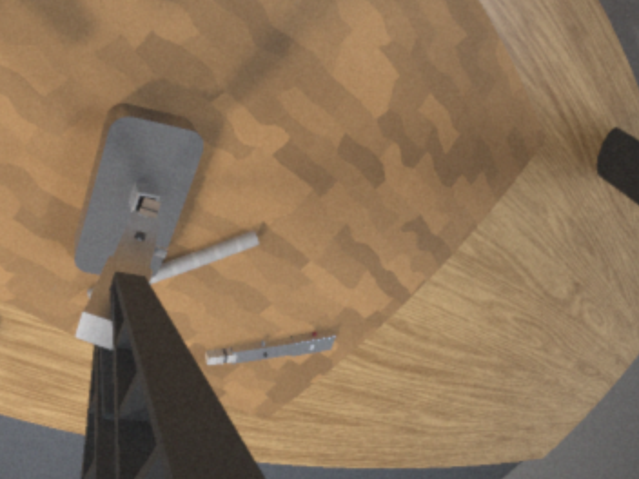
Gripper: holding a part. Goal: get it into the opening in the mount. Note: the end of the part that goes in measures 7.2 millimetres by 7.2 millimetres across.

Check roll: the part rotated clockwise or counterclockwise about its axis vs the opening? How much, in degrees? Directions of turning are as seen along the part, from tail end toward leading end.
Unclear from this view: somewhere between 5° clockwise and 27° counterclockwise. A closer look or another angle would help.
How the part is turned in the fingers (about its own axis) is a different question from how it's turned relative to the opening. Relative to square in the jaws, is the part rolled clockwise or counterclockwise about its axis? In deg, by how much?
Unclear from this view: somewhere between 27° clockwise and 5° counterclockwise. A closer look or another angle would help.
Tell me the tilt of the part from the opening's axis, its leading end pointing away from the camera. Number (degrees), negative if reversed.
14
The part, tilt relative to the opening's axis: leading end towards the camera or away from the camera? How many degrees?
14° away
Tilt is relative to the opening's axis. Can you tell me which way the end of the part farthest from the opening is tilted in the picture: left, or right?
Left
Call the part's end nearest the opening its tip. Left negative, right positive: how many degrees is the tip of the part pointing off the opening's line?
12°
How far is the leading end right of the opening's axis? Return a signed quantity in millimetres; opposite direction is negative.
1.7
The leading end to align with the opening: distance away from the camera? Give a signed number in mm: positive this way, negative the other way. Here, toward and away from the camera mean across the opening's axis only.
4.3
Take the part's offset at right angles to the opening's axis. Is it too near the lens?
Yes
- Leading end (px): [150, 207]
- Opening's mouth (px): [145, 204]
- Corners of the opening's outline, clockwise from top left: [139, 195], [157, 198], [151, 214], [134, 210]
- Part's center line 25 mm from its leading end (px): [143, 228]
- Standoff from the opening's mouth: 10.2 mm
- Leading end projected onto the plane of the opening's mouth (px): [147, 195]
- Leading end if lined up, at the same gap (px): [149, 216]
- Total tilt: 18°
